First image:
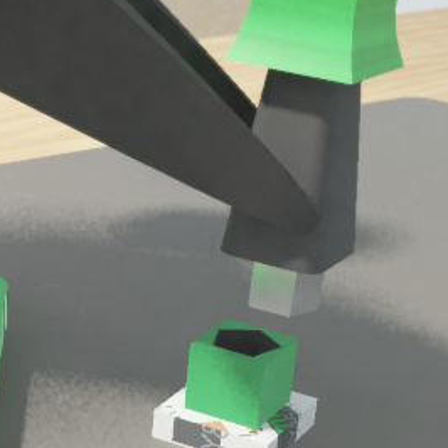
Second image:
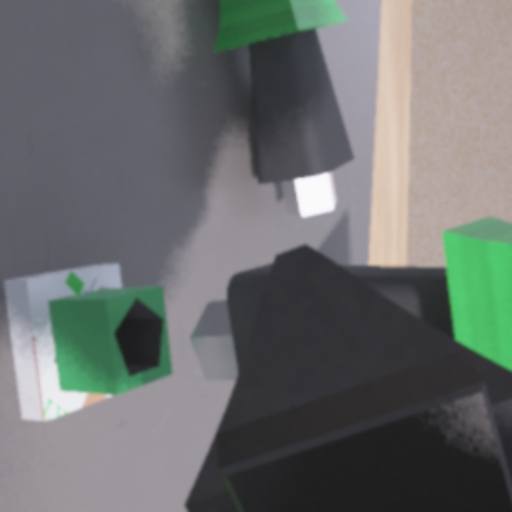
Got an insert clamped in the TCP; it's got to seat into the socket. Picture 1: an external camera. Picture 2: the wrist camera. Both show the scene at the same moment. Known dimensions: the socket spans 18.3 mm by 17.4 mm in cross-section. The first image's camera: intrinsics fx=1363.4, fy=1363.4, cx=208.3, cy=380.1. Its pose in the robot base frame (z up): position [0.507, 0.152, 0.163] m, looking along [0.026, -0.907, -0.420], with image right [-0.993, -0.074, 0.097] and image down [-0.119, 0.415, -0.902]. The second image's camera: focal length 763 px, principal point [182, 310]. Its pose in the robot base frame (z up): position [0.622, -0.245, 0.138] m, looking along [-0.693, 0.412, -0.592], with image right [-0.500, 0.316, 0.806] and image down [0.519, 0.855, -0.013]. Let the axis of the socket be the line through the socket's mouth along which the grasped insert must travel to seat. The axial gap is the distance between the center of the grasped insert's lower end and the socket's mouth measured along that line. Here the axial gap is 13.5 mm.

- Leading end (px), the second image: [212, 342]
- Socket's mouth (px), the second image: [141, 338]

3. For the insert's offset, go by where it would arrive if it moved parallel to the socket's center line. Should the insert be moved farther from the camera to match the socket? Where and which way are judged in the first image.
Yes
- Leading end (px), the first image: [280, 304]
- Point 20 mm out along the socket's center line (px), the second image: [213, 339]
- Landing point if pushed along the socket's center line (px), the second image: [166, 341]
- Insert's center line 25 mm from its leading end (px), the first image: [295, 207]
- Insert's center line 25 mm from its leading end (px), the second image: [310, 337]

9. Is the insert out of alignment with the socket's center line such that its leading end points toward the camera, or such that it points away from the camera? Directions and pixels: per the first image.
Toward
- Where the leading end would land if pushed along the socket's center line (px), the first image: [273, 354]
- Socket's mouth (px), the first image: [245, 341]

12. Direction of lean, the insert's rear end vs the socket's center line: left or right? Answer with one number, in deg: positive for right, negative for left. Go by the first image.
+1
